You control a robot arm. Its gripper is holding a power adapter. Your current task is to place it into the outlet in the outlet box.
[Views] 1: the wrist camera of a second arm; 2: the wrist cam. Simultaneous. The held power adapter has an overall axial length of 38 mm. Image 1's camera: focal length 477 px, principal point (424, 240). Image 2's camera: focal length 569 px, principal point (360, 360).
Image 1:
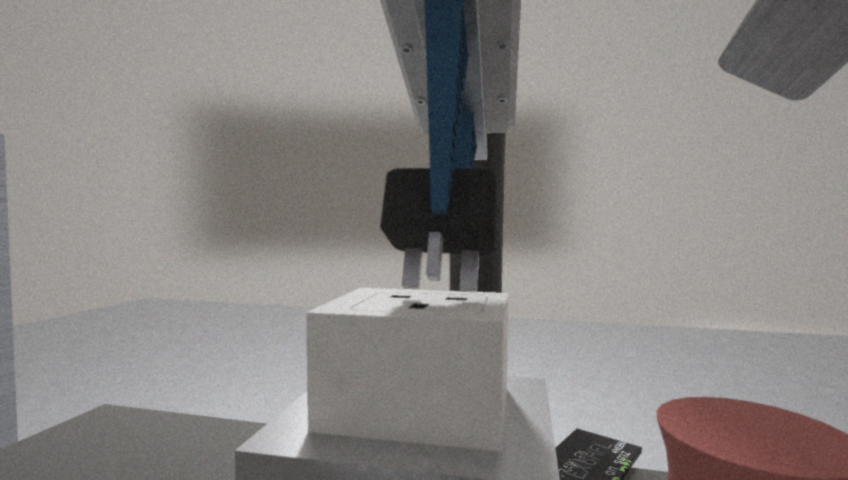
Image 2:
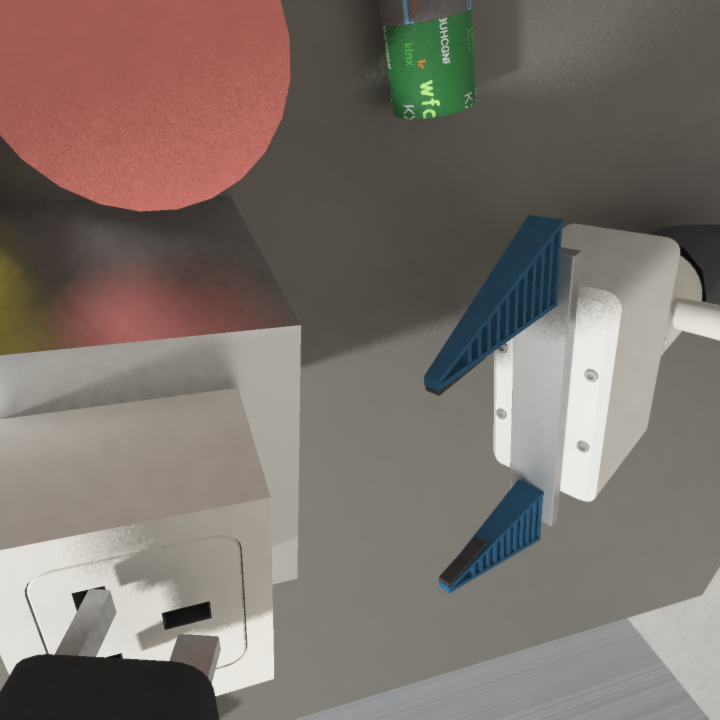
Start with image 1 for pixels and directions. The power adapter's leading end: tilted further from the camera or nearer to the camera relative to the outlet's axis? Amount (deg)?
nearer, 21°
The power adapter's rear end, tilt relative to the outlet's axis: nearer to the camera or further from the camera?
further
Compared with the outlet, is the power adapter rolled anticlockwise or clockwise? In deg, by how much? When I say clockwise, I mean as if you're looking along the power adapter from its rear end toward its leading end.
anticlockwise, 2°
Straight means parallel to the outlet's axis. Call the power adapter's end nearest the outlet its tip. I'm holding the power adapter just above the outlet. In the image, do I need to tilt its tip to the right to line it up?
Yes
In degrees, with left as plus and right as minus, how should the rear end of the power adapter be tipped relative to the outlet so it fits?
+4°
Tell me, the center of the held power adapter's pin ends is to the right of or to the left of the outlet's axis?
right
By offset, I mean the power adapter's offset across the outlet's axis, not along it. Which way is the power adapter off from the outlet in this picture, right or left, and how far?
Right, 4.5 mm
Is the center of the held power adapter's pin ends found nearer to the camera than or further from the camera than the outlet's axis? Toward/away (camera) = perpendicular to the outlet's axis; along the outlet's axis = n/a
nearer
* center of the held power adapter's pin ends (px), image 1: (435, 283)
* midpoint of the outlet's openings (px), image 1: (423, 302)
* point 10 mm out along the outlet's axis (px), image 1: (423, 274)
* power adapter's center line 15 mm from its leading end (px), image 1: (438, 244)
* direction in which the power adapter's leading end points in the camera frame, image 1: [-0.09, 0.95, -0.31]
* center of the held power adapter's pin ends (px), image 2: (162, 637)
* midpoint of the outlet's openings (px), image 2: (150, 624)
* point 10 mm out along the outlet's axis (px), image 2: (152, 669)
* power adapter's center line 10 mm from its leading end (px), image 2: (144, 688)
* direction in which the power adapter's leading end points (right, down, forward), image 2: [0.04, -0.51, 0.86]
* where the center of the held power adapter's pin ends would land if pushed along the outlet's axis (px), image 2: (160, 606)
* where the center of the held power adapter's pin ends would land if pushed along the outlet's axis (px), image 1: (435, 304)
